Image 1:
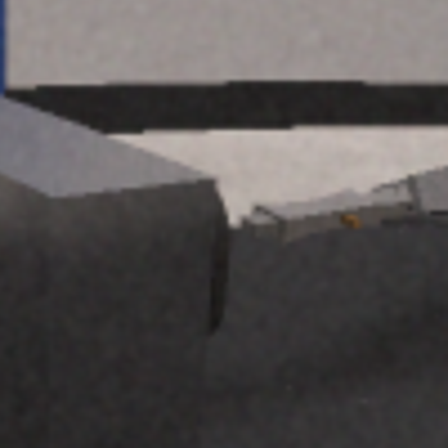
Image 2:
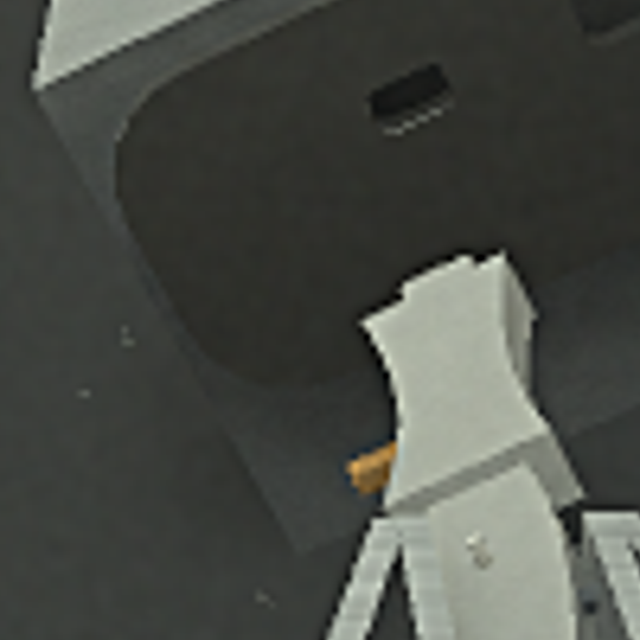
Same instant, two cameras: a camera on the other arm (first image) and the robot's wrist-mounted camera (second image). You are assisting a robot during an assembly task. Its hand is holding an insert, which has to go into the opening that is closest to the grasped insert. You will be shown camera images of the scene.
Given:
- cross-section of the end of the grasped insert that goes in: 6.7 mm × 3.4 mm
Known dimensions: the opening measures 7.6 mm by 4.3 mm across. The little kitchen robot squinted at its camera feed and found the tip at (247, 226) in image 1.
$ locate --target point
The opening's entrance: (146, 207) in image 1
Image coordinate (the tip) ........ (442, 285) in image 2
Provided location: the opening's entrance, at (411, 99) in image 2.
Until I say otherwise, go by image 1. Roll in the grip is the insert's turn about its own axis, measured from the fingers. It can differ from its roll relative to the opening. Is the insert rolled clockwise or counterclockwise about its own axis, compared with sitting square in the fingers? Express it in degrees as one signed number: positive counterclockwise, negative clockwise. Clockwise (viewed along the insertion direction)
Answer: 28
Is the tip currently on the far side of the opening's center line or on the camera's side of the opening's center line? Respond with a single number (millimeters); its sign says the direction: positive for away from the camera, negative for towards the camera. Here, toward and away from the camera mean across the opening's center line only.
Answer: 0
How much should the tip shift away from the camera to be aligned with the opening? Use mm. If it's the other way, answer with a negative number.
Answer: 0
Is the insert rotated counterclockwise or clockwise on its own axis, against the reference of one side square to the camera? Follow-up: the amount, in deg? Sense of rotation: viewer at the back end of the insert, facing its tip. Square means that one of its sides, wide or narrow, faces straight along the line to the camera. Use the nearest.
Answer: Can't tell exactly from this view: somewhere between 7° clockwise and 56° counterclockwise. I'd look again from closer, or from another side.
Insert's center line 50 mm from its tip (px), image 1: (401, 201)
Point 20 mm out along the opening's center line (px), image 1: (220, 198)
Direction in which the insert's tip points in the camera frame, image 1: [-0.87, 0.20, -0.45]
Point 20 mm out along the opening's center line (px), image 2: (432, 179)
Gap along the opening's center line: 26 mm
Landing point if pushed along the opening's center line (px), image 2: (413, 170)
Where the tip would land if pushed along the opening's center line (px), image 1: (152, 240)
